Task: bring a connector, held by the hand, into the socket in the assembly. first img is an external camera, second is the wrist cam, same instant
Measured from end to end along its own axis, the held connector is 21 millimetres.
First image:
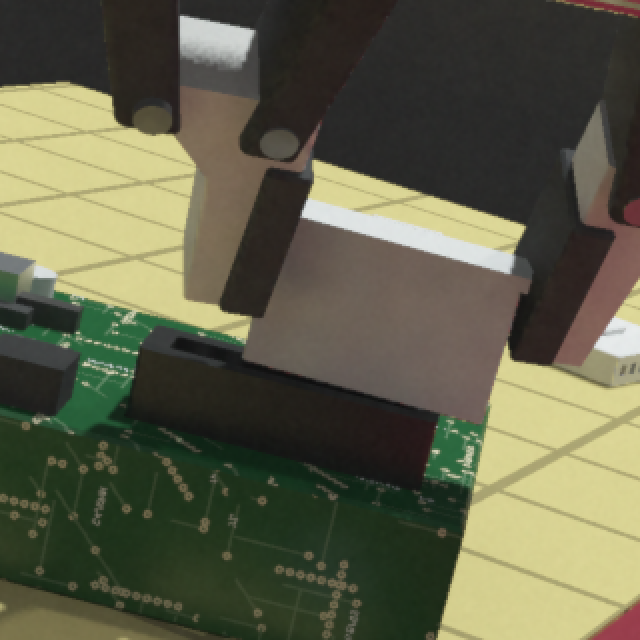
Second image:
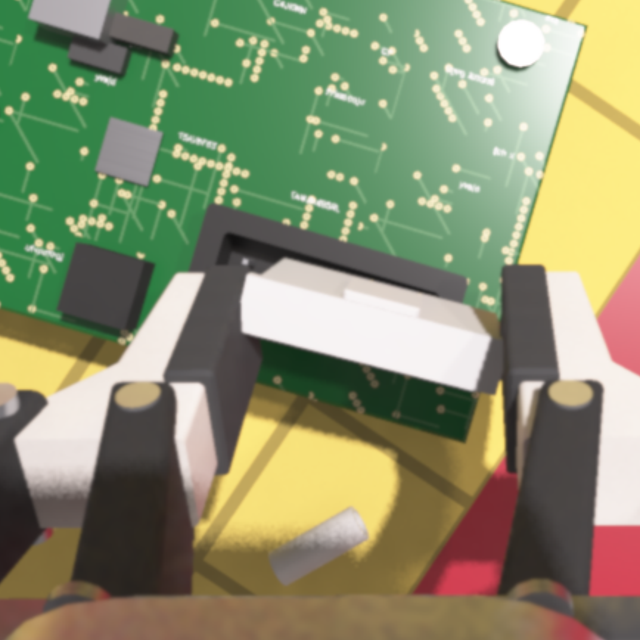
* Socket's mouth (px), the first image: x=294, y=372
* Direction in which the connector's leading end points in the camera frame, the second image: [0.00, -0.17, 0.99]
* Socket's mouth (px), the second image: x=326, y=285
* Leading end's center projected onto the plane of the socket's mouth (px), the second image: x=385, y=307
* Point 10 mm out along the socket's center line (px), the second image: x=317, y=284
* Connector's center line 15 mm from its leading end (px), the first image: x=392, y=280
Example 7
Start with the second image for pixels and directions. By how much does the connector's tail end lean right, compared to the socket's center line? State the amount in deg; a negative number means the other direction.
-0.8
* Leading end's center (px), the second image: x=385, y=307
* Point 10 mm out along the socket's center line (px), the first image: x=311, y=300
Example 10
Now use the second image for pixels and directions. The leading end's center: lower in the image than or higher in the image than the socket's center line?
Lower
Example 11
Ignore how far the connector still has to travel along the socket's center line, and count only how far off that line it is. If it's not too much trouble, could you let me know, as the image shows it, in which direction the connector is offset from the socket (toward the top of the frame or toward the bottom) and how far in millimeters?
Toward the bottom of the frame, 3 mm
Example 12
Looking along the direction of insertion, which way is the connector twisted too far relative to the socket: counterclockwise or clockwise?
counterclockwise
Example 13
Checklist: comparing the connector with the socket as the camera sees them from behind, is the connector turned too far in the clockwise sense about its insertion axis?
No
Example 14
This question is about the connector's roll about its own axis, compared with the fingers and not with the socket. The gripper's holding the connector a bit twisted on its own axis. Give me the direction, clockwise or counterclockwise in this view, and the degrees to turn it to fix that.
Counterclockwise, 14.9°
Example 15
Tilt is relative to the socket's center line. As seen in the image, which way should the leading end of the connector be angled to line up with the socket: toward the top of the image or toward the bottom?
bottom
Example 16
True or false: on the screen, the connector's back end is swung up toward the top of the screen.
False
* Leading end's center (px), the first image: x=364, y=384
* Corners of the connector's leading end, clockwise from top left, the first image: x=248, y=341, x=484, y=406, x=481, y=426, x=240, y=360
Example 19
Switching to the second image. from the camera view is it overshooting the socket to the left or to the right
to the right
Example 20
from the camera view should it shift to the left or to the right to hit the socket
to the left
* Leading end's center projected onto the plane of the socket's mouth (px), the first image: x=362, y=391
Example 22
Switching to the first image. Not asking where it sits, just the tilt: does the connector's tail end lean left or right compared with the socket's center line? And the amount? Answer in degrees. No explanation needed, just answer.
1.3° right
